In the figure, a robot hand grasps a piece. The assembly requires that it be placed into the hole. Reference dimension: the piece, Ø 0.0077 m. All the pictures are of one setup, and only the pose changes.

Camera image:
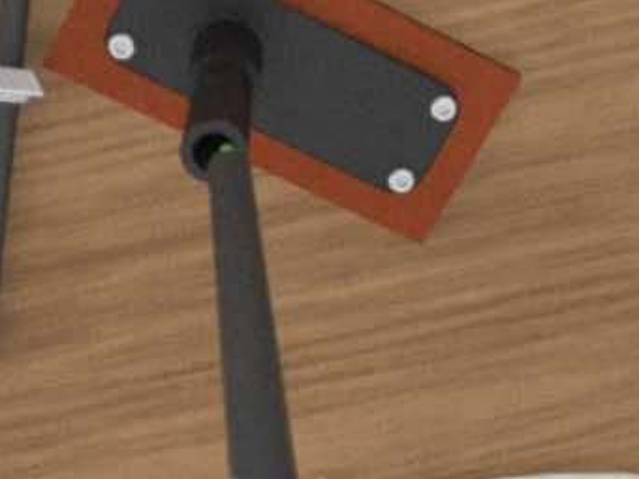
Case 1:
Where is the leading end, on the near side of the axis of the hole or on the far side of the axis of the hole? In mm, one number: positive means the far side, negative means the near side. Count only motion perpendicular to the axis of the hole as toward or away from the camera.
-10.8

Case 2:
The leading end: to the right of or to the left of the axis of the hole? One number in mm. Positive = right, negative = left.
2.2

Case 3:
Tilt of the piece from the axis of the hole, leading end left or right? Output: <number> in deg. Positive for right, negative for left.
-5

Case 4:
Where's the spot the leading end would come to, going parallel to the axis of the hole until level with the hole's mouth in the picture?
(231, 105)

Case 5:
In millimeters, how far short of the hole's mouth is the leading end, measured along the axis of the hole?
21.6 mm

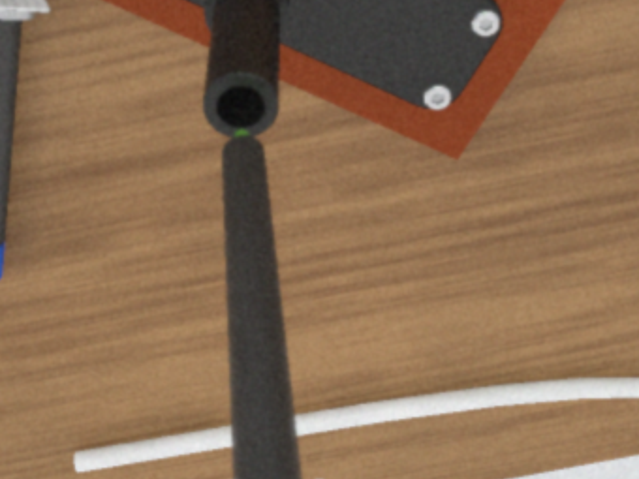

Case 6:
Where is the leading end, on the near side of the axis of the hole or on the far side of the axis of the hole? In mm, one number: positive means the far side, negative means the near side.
4.7

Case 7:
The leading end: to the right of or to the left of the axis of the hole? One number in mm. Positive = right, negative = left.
0.4

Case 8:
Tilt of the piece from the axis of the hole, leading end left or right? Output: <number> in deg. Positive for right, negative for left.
-3

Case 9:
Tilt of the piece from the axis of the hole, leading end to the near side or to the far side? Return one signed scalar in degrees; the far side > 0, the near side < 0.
8

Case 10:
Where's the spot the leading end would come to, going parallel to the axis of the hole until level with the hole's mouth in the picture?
(241, 129)

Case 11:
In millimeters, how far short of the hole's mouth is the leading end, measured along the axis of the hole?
0.2 mm

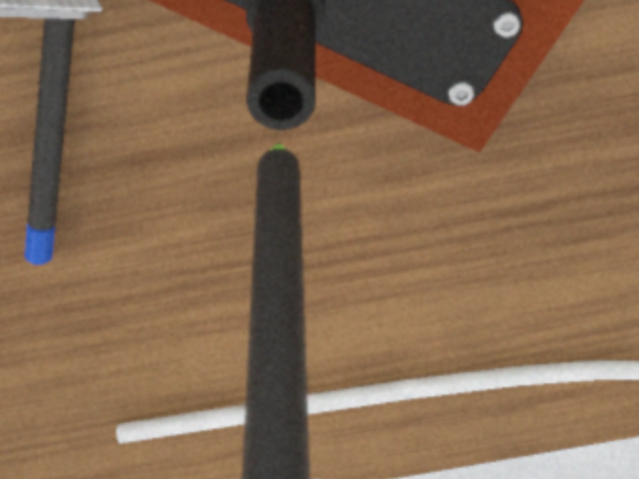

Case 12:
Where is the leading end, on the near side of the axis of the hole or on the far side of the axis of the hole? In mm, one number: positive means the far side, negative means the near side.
-2.1

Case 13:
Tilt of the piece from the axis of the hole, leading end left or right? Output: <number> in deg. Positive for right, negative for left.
-1

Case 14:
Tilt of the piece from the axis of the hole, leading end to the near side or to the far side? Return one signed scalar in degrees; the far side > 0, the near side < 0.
10

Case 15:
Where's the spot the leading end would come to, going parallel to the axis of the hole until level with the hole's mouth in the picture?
(281, 92)

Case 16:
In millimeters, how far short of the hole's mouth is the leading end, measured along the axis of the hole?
19.6 mm

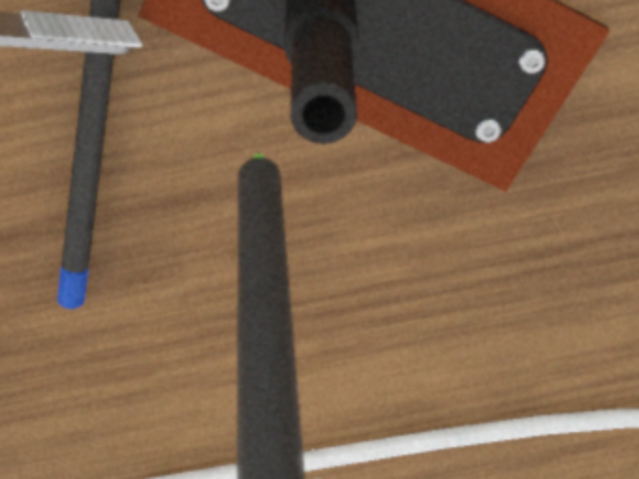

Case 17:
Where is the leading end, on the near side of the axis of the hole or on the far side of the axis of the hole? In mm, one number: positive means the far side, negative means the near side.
-4.5

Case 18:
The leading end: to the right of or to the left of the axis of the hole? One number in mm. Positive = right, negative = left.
-12.7

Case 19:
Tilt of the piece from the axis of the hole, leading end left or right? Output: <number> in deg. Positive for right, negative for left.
-3

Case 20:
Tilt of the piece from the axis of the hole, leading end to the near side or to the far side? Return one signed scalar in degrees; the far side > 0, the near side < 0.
5

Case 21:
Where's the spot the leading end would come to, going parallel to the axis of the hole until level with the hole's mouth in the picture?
(263, 93)

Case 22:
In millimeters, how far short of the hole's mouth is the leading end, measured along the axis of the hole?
27.5 mm

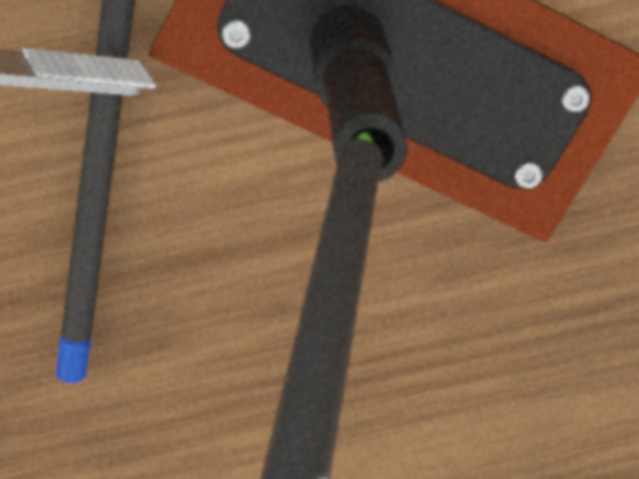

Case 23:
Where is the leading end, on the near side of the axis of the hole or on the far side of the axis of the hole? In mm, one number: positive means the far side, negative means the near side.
-3.9

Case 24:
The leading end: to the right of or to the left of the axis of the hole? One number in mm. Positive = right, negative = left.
-0.3

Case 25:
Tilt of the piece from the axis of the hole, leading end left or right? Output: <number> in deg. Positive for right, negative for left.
9

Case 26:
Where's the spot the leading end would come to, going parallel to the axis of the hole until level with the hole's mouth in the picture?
(365, 131)

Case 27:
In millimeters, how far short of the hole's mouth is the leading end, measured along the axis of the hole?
1.2 mm

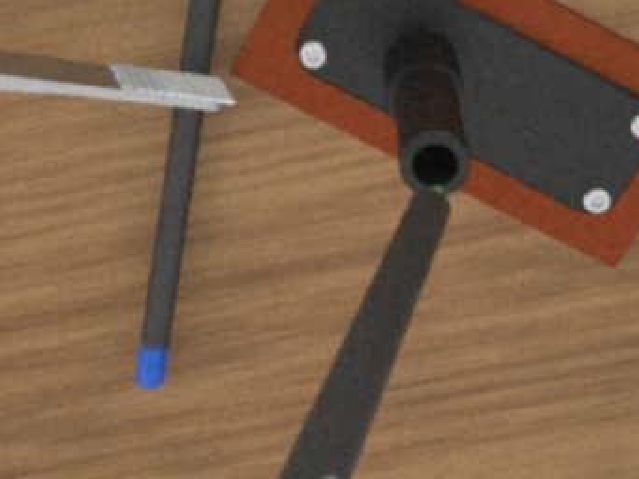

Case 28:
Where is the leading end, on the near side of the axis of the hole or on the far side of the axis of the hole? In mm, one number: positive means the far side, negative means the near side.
0.1

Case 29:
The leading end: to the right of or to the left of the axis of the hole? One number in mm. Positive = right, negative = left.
0.0

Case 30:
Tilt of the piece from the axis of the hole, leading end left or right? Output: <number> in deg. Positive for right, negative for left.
11

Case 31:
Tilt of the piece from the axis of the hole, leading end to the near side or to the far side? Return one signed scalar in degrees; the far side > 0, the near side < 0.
5

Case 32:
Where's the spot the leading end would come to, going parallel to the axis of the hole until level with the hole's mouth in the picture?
(435, 165)

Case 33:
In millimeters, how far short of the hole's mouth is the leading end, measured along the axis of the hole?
10.7 mm
